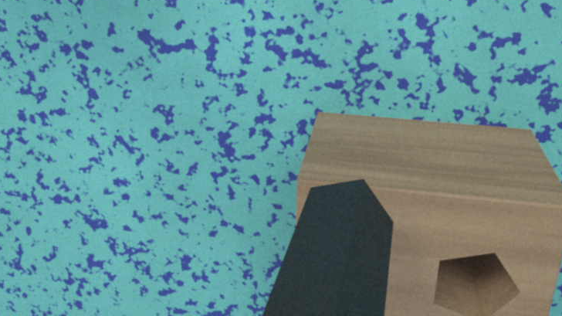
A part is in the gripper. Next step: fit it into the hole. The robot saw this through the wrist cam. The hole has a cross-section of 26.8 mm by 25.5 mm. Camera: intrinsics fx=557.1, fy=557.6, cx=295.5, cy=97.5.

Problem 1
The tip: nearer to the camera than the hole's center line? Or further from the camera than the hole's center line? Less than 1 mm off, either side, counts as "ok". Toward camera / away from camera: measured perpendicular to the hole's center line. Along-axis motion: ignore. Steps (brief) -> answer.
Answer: Tip at [347, 214], hole at [473, 286]
Gap along the axis ≈ 19.2 mm
Pushed straight in, it lands at [351, 179]
Its miss has a component of 109.6 px nearer to the camera
Scale that way ≈ 2.78 px/mm
Offset = 109.6 / 2.78 = 39.4 mm
=> nearer
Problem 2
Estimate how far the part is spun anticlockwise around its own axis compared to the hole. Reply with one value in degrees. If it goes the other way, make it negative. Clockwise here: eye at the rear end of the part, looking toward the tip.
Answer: 1
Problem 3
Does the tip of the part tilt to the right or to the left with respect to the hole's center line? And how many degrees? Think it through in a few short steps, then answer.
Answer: Tip at [347, 214]
30 mm back along its center line: [329, 289]
If it were straight, that would be at [337, 290]
The difference has a component of 7.9 px to the left
At about 4.54 px/mm, that's 7.9 / 4.54 = 1.7 mm
Its rear end leans asin(1.7 / 30) = 3° that way, so its tip points to the right
=> right, 3°
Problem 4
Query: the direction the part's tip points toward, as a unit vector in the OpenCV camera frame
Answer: [0.21, -0.35, 0.91]
